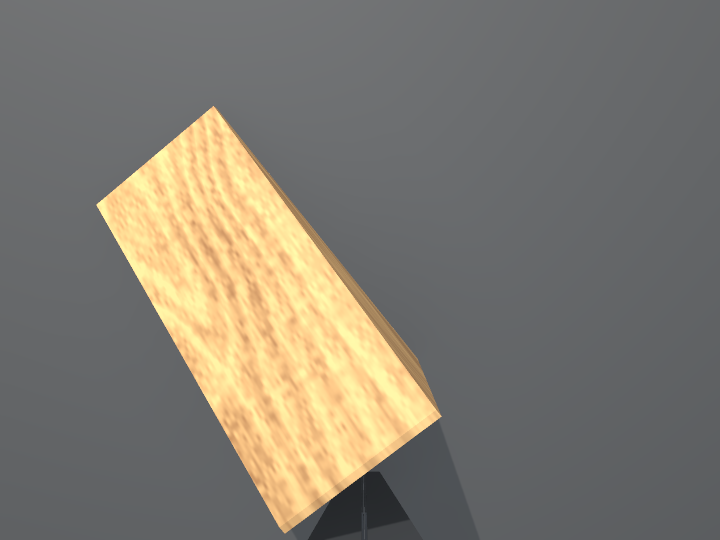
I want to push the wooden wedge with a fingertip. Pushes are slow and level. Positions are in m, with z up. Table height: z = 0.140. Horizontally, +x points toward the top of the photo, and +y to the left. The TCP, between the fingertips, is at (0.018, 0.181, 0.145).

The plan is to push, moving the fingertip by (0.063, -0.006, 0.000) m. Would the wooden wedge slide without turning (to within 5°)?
No
